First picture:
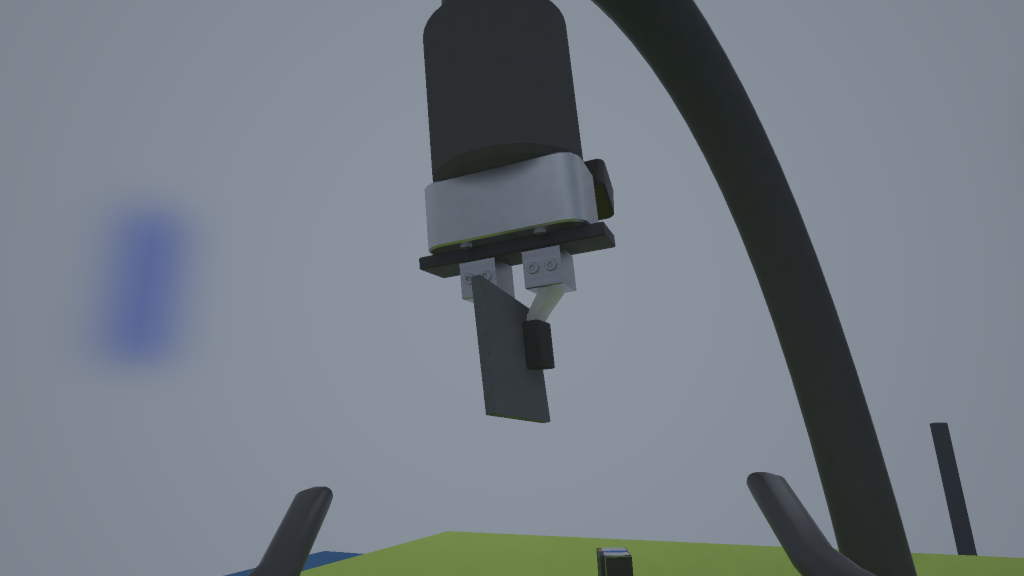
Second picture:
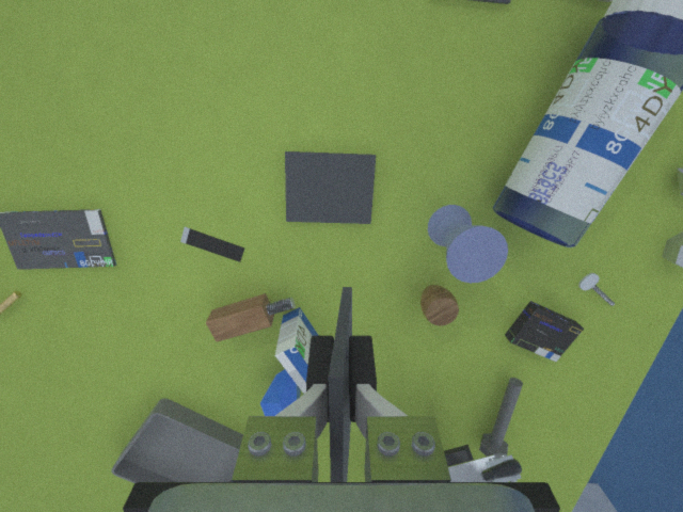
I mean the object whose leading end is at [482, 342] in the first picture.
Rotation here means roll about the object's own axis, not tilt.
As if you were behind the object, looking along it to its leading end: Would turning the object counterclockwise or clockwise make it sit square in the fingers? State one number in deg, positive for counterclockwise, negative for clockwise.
4

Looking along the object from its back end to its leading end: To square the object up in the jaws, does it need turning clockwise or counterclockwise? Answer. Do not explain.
Counterclockwise

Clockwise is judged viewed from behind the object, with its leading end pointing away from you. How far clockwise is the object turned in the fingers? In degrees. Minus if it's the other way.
4

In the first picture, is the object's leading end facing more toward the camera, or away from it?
Toward
